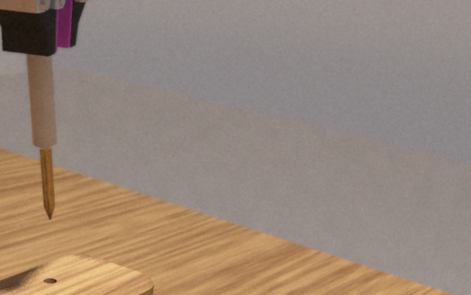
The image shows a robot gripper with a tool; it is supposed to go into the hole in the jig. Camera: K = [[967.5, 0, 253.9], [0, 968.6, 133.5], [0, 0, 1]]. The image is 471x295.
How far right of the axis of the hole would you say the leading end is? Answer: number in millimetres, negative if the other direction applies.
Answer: -1
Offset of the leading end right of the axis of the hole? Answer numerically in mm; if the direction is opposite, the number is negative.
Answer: -1
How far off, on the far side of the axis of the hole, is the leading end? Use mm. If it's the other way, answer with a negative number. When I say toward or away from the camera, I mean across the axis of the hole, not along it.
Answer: 32
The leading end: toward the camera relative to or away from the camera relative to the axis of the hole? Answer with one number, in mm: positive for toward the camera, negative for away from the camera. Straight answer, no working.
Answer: -32
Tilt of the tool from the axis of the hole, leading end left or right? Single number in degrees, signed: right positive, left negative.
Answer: 6
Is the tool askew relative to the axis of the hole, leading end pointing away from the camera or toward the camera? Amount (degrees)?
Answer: away, 16°
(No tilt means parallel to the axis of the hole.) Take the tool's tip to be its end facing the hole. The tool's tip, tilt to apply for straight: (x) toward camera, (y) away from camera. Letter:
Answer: x
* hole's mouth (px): (50, 280)
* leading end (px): (50, 219)
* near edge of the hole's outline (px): (50, 283)
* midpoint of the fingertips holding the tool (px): (40, 48)
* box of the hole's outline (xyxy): [43, 278, 57, 283]
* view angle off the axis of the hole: 68°
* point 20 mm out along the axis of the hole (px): (53, 226)
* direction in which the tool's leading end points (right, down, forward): [-0.05, 0.87, 0.50]
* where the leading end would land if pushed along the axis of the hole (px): (48, 248)
